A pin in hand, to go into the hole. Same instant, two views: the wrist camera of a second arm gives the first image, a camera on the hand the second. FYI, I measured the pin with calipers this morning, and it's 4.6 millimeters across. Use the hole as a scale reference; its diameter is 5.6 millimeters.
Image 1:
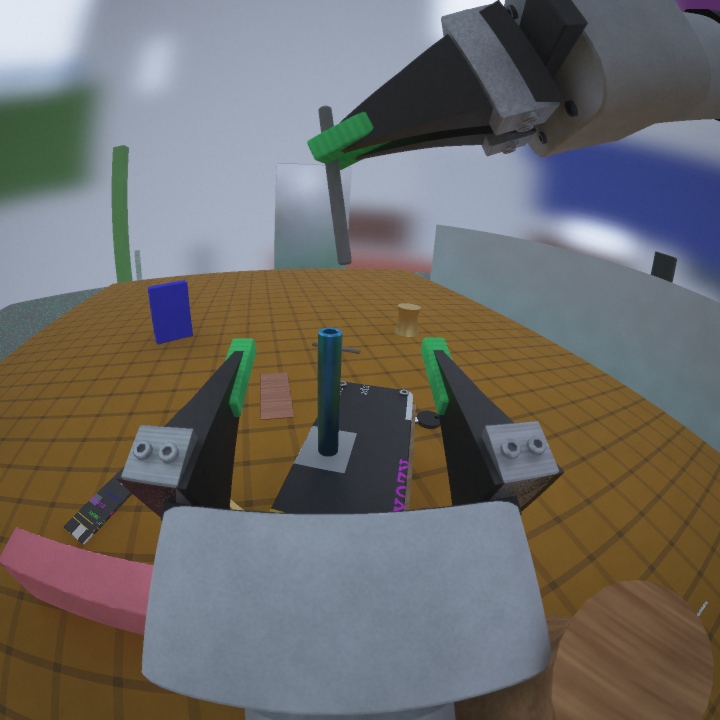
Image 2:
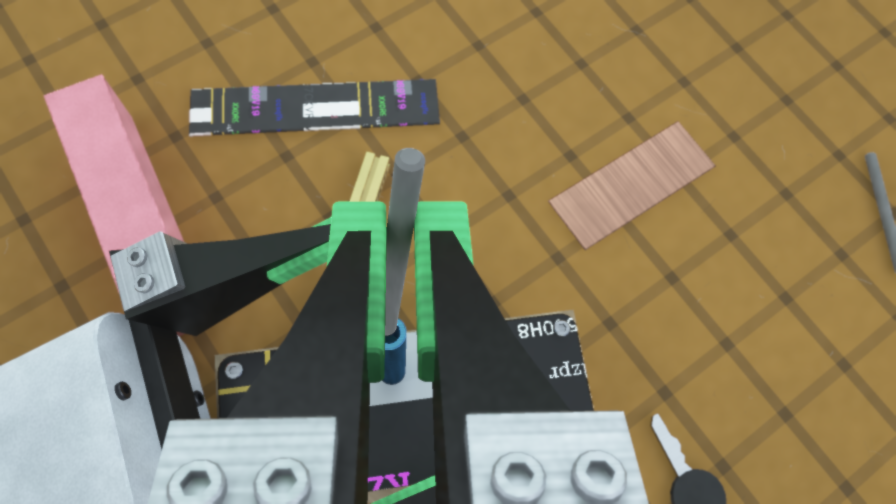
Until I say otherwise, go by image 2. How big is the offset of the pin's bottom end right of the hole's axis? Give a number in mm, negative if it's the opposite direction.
-0.2
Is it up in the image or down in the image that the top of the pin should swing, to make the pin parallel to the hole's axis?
down
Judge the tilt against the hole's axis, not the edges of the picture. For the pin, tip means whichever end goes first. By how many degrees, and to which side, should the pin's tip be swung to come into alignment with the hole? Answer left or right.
4 degrees, right
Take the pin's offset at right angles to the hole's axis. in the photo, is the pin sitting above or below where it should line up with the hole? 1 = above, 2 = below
2
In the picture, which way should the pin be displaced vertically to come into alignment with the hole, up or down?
Up
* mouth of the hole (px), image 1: (330,331)
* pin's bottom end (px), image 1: (345,264)
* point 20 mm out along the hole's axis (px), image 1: (332,276)
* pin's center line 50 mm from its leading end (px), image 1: (327,126)
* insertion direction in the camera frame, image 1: [-0.06, 0.90, 0.43]
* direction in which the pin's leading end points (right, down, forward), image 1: [0.13, 0.95, 0.29]
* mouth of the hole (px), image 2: (388,332)
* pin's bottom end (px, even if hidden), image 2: (385,327)
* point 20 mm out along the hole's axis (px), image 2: (387,312)
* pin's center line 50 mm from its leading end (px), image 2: (405,189)
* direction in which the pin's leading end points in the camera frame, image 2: [-0.14, 0.53, 0.84]
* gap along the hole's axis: 24.5 mm
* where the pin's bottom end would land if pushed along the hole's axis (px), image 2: (387,350)
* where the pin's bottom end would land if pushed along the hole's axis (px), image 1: (341,333)
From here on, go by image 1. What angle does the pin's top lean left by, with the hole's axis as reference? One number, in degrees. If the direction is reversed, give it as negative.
10
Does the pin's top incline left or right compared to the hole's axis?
left
